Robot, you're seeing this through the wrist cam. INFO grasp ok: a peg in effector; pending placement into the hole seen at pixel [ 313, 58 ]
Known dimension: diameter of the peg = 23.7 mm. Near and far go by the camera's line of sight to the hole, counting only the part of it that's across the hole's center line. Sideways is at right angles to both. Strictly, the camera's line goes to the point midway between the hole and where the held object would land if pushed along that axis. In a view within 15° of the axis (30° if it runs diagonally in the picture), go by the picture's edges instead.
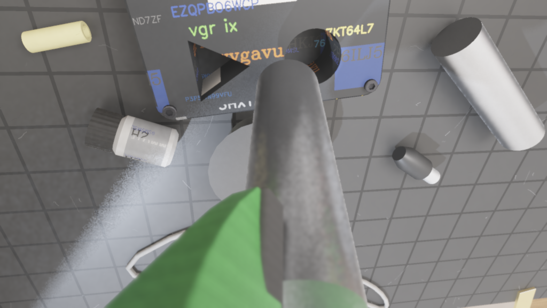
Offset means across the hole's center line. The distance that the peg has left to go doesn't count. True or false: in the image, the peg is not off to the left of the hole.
False
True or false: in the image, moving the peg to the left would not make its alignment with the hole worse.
False
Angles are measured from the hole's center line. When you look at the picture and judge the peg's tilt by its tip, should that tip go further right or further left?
The tip should go further left.
